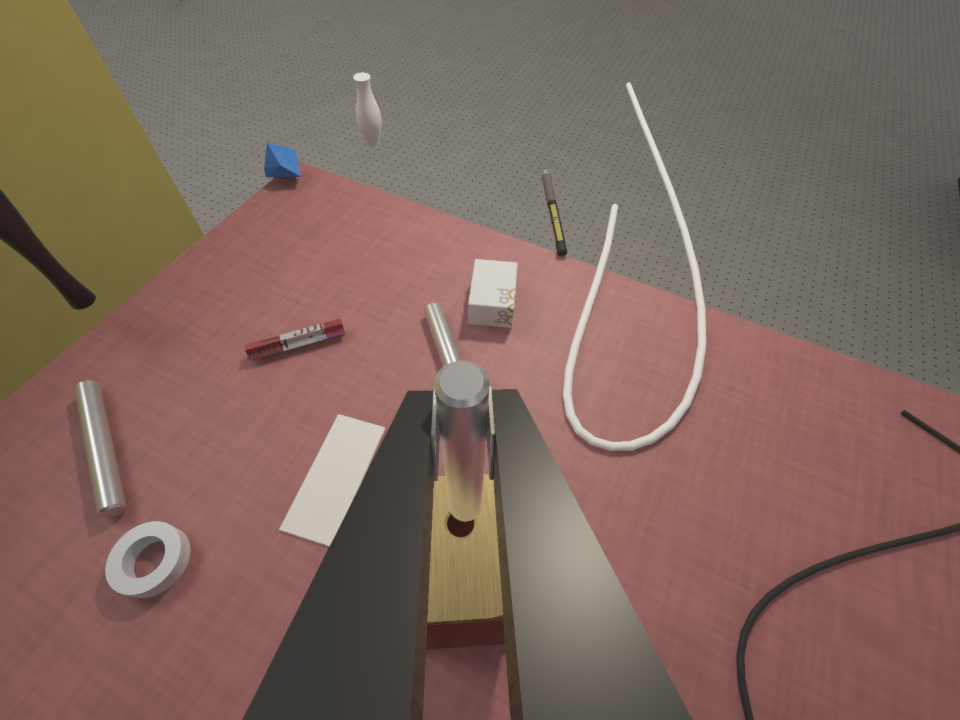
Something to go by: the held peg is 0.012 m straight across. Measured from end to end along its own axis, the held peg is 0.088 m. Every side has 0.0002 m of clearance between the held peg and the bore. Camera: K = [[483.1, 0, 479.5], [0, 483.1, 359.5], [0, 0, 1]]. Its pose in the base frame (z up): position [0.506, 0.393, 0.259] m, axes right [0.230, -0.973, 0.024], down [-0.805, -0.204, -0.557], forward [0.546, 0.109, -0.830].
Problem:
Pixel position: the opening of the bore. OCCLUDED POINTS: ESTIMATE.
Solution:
(460, 522)
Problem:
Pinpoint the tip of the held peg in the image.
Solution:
(465, 505)
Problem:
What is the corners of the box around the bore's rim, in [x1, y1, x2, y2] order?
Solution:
[447, 509, 474, 537]
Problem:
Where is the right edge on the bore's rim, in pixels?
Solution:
(474, 522)
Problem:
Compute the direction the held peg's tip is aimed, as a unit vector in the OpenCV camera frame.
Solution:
[-0.01, 0.56, 0.83]
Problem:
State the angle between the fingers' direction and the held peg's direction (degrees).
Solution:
69°
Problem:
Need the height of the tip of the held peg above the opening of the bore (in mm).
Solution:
44.0 mm
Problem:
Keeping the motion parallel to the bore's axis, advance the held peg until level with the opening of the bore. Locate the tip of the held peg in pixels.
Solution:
(465, 536)
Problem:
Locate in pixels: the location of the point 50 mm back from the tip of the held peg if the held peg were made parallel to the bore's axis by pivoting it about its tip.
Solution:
(465, 450)
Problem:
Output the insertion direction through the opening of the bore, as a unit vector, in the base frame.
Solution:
[0.00, 0.00, -1.00]
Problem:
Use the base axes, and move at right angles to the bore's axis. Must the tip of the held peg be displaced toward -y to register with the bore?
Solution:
no
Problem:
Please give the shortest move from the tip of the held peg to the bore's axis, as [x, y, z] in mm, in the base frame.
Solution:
[5.1, 3.6, 0.0]
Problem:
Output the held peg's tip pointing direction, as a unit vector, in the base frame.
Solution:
[0.00, -0.01, -1.00]
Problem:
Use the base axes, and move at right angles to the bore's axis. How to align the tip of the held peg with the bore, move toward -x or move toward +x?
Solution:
+x
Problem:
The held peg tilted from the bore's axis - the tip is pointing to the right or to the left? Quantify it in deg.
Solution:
right, 1°
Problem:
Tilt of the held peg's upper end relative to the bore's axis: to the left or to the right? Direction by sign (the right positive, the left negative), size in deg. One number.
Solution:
-1
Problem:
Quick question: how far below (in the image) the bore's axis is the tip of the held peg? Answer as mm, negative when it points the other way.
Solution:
5.8
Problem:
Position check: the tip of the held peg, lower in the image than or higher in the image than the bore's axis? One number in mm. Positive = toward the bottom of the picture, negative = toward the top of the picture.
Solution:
5.8
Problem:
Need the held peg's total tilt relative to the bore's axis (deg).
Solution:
1°
